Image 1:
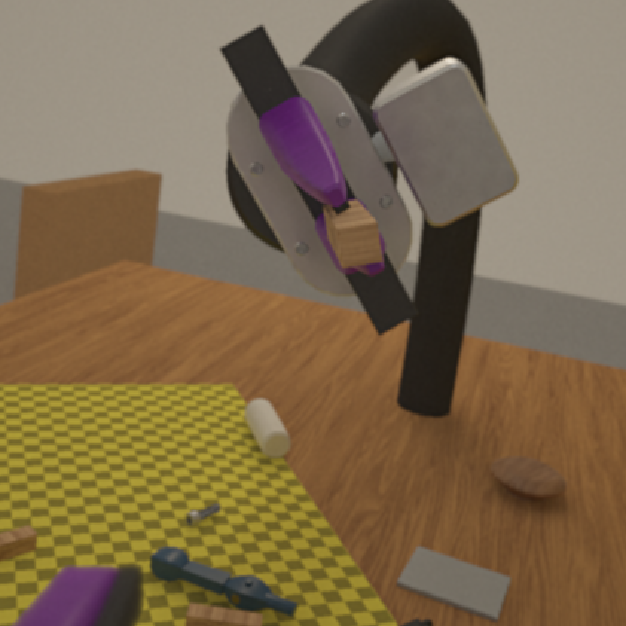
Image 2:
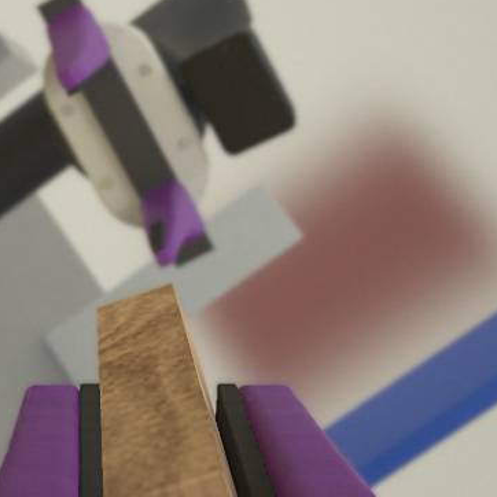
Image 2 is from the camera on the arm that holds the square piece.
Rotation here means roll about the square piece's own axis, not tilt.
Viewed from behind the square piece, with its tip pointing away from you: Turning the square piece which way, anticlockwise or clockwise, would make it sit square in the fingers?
clockwise
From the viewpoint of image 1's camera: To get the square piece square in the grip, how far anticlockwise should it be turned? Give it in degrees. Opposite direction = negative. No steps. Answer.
+20
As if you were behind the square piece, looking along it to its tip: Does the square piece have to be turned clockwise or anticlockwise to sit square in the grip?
clockwise
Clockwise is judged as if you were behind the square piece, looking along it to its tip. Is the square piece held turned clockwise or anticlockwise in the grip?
anticlockwise
